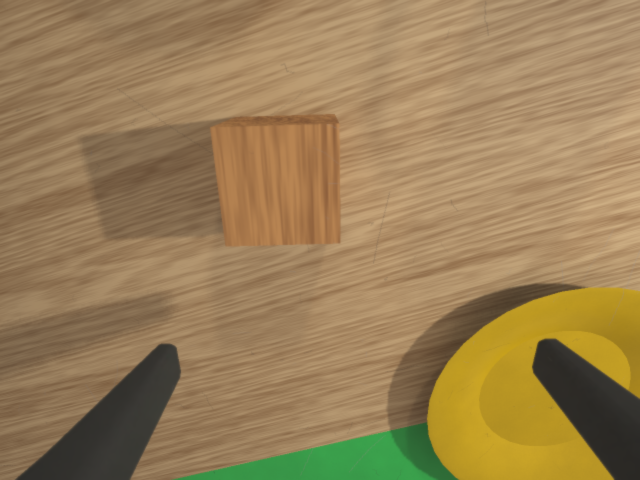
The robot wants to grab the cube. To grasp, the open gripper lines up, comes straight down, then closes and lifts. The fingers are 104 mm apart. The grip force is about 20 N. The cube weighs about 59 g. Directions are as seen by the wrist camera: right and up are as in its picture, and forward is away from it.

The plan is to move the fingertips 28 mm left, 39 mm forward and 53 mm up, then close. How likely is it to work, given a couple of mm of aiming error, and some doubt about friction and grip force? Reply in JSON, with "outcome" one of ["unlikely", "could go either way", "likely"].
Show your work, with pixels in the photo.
Open fingertips: (142, 193) and (407, 190)
Their height above the table: 41 mm
Way in: clear.
The fingers overlap it by 5 mm from their tips.
Width at the pads: 45 mm
Once gripped, the pads press on it head-on.
Weight: about 59 g
Center of mass: (284, 175), 3 mm horizontally from the middle of where it's gripped
The pads can hold that.
Answer: {"outcome": "likely"}
